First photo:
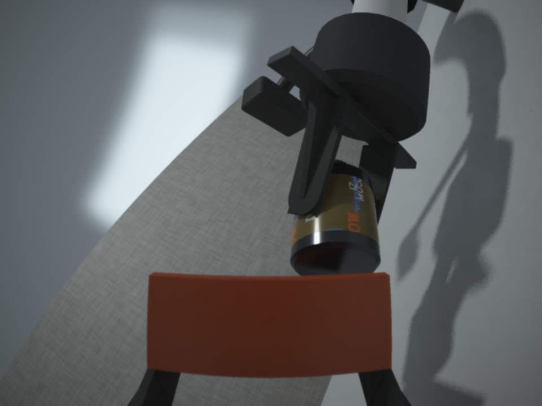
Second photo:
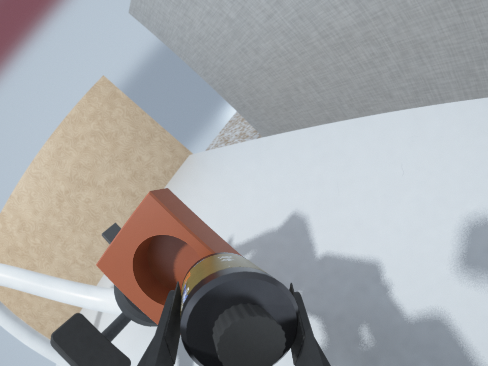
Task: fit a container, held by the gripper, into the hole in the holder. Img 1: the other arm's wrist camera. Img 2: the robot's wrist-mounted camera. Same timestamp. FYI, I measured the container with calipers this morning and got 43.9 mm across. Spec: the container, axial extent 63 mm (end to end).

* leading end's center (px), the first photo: (335, 268)
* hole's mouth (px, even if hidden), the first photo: (276, 282)
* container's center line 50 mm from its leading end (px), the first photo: (334, 188)
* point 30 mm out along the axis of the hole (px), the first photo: (275, 211)
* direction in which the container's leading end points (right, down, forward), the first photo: [-0.12, 0.78, -0.61]
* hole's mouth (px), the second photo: (167, 272)
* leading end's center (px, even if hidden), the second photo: (222, 291)
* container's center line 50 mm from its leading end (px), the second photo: (243, 330)
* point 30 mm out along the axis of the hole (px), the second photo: (145, 294)
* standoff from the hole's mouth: 7.2 mm
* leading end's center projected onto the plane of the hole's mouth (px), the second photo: (225, 286)
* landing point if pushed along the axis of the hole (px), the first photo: (335, 283)

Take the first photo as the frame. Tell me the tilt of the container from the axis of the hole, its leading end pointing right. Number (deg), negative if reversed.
-4.1

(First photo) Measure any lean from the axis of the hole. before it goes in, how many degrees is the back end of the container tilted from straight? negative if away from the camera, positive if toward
-19.3°

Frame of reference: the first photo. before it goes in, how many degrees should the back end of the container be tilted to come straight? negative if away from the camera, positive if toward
+19.3°

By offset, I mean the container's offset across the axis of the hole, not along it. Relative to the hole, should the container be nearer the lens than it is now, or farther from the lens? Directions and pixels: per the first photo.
Nearer

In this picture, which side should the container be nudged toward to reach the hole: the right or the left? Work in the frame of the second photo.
It should be nudged toward the left.

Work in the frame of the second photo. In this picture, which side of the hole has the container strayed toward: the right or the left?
It has strayed toward the right.

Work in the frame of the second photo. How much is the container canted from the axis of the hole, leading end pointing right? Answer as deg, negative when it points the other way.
-17.3
